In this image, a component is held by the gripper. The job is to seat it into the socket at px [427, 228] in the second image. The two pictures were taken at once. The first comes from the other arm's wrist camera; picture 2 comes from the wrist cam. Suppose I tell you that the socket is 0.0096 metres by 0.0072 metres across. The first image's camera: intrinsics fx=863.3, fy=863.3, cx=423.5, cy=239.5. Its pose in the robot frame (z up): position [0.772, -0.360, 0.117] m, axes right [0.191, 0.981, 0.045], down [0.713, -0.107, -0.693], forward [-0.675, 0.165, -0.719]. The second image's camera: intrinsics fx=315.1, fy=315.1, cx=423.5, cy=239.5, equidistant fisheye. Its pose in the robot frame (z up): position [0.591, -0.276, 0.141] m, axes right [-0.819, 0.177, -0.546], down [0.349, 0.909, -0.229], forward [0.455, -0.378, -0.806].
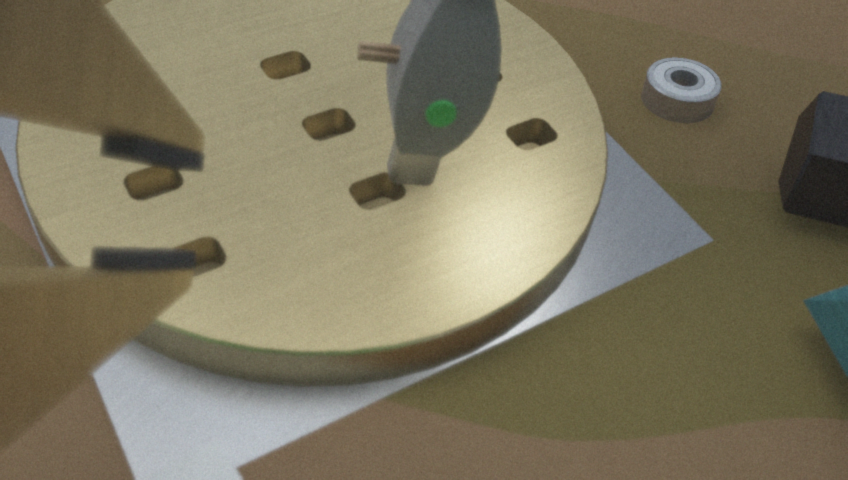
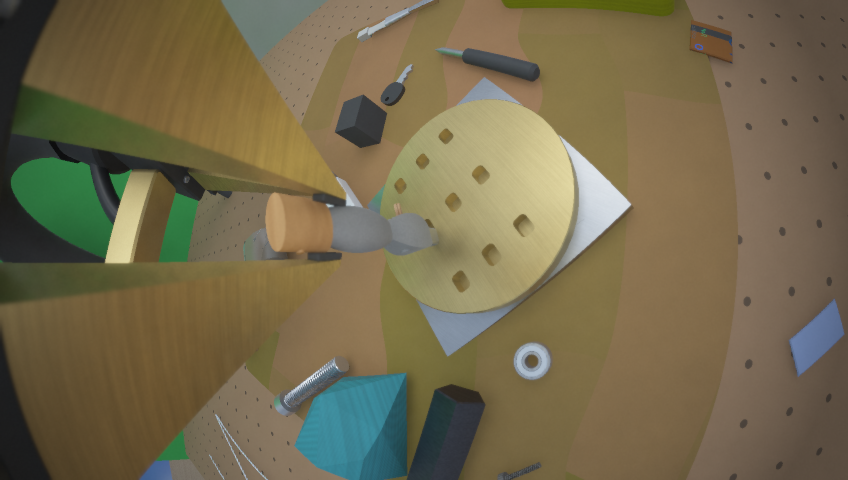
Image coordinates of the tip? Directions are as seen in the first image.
[409, 174]
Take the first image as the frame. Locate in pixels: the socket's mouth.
[377, 190]
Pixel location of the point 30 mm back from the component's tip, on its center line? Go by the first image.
[452, 33]
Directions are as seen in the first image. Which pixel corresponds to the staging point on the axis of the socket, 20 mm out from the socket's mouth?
[383, 105]
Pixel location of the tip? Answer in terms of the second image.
[432, 237]
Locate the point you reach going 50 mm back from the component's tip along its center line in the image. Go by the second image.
[364, 230]
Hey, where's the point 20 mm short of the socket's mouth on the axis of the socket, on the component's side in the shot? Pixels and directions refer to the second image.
[401, 219]
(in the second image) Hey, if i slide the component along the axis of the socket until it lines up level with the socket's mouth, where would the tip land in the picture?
[433, 237]
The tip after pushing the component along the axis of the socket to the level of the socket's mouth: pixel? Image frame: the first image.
[409, 177]
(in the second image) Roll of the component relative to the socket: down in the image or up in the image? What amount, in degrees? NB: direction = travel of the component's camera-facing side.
Down, 23°
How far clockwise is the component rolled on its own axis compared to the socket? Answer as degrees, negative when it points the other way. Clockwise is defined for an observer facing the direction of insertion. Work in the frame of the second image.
+23
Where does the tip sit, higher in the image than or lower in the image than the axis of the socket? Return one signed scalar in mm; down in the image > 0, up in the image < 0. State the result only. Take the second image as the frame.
+3.4
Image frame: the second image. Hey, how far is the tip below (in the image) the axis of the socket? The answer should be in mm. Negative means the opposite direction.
+3.4
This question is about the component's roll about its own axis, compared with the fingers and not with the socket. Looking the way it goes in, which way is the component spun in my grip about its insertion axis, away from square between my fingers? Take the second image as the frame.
Counterclockwise
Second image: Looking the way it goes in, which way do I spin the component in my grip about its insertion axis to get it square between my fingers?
Clockwise
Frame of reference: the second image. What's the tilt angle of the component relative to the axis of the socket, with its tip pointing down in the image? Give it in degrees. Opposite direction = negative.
-6
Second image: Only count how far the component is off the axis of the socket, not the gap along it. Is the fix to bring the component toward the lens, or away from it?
Away from the lens, 5.9 mm.
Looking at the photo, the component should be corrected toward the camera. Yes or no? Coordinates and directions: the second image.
No
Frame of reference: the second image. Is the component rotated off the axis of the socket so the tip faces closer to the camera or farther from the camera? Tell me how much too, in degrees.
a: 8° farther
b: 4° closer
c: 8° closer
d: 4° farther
a
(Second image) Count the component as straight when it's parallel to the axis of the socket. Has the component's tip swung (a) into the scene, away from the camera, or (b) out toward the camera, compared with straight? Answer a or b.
a
